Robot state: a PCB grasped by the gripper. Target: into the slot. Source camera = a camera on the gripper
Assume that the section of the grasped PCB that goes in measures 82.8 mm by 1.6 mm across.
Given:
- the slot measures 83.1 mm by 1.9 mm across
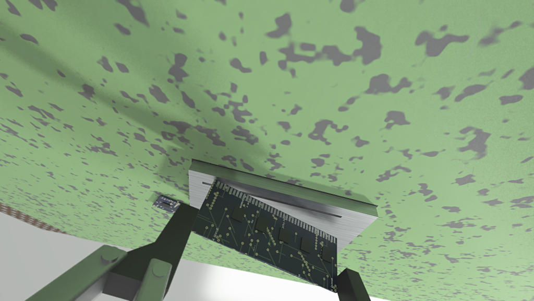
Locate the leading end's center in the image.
(278, 210)
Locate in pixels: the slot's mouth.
(273, 200)
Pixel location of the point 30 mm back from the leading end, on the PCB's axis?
(268, 263)
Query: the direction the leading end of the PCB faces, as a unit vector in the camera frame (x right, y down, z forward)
[0.21, -0.68, 0.70]
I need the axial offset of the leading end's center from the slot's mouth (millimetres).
2.6 mm
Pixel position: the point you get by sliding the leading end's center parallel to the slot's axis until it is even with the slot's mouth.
(279, 206)
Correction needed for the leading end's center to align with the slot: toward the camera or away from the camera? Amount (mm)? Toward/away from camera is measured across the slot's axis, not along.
toward, 5.7 mm
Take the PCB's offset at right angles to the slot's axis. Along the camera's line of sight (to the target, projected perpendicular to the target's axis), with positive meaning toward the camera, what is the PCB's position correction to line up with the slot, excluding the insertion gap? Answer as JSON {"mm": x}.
{"mm": 5.7}
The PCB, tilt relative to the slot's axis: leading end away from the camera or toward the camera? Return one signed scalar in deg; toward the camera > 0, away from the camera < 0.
1
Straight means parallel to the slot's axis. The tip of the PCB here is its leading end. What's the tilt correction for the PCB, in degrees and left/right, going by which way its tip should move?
4° left
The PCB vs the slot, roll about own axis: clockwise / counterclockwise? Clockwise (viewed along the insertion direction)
clockwise
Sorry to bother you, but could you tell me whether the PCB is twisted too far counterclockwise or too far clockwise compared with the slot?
Clockwise
